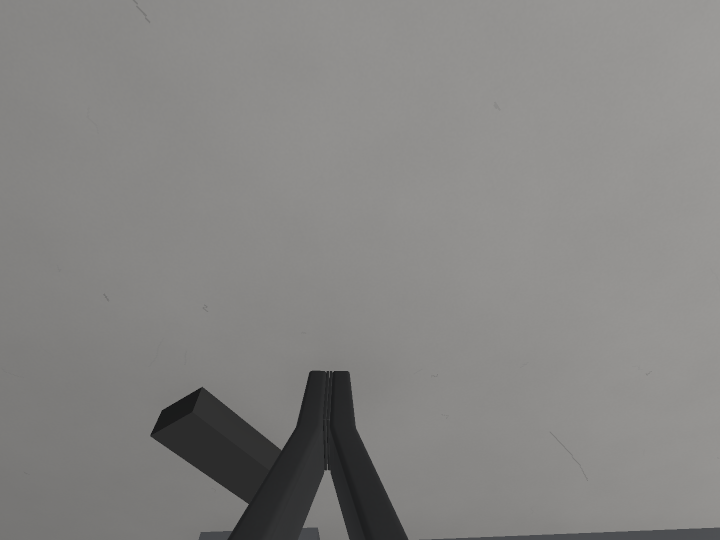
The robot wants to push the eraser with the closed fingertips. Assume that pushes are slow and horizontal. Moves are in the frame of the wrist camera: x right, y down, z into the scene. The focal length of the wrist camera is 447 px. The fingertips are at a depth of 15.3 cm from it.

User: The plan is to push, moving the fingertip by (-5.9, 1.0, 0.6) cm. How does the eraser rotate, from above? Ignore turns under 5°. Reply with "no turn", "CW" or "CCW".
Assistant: CCW
